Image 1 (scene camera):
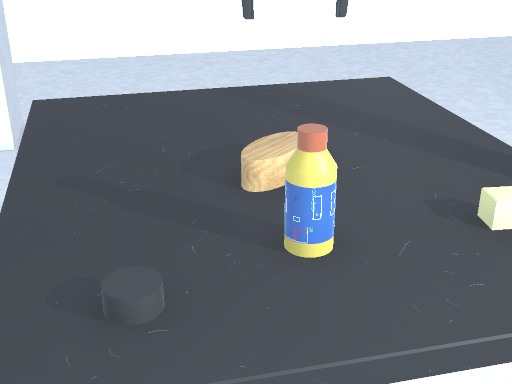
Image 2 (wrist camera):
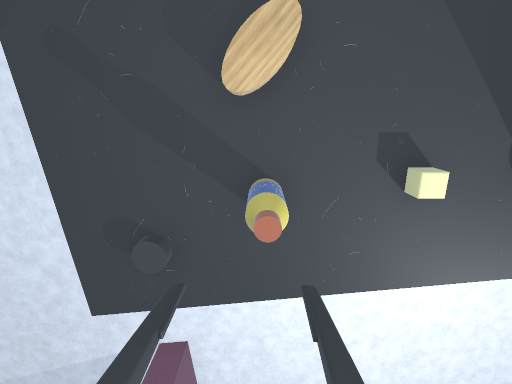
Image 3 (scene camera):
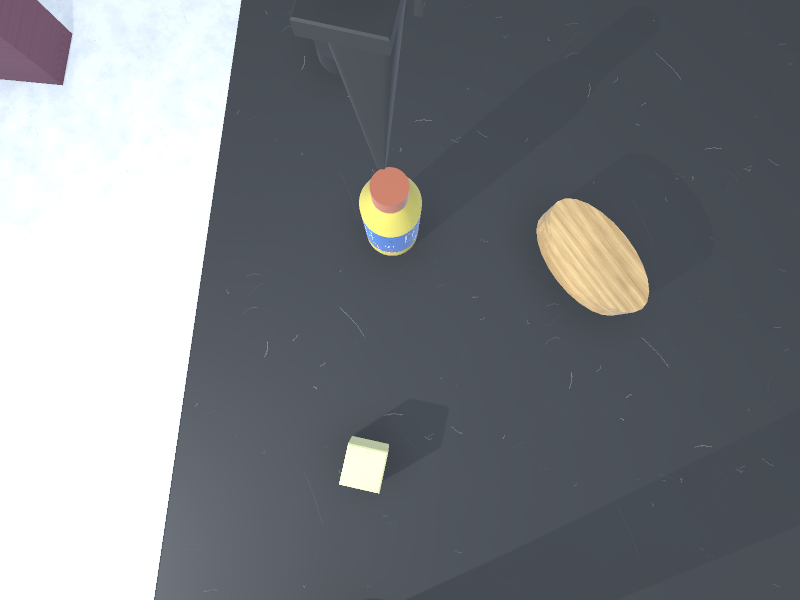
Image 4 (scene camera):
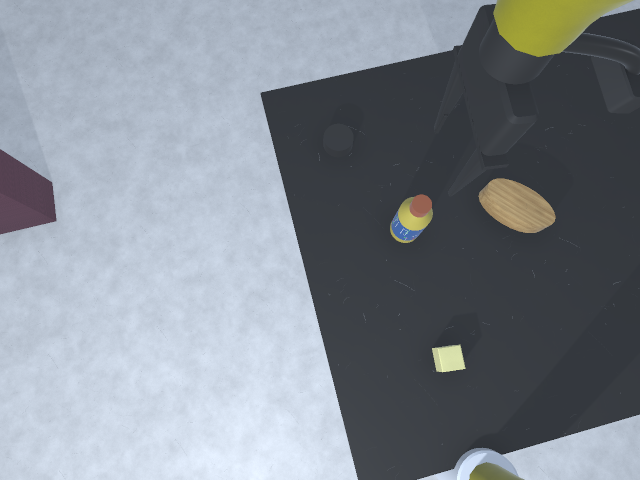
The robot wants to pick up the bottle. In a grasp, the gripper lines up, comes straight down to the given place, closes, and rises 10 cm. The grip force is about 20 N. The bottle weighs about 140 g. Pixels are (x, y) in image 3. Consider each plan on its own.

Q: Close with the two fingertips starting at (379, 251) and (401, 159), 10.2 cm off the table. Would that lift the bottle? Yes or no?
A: Yes

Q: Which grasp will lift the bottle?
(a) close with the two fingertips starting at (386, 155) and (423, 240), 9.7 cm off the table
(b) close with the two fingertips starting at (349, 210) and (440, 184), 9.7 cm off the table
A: (b)
